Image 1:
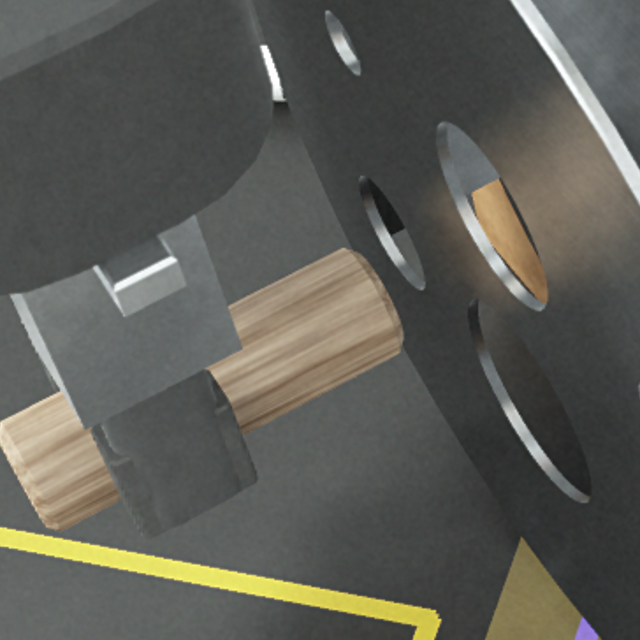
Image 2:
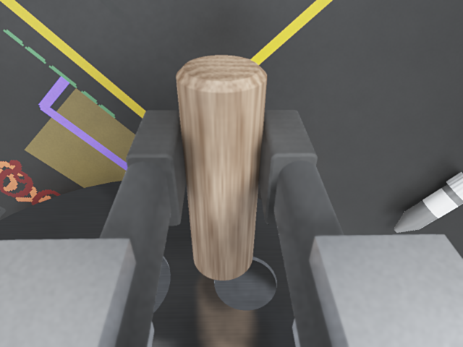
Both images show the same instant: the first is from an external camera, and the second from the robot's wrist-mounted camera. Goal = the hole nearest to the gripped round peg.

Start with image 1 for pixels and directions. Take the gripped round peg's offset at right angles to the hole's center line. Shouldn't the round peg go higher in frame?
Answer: Yes
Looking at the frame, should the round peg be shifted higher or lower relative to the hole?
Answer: Higher
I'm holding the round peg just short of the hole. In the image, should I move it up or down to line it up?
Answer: up
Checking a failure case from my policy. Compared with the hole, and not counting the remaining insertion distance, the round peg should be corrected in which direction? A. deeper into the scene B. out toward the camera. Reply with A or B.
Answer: A
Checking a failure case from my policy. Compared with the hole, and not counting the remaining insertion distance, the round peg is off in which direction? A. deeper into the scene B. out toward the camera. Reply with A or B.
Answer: B
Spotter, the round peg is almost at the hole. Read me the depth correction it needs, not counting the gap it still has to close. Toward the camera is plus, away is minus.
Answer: -2 mm
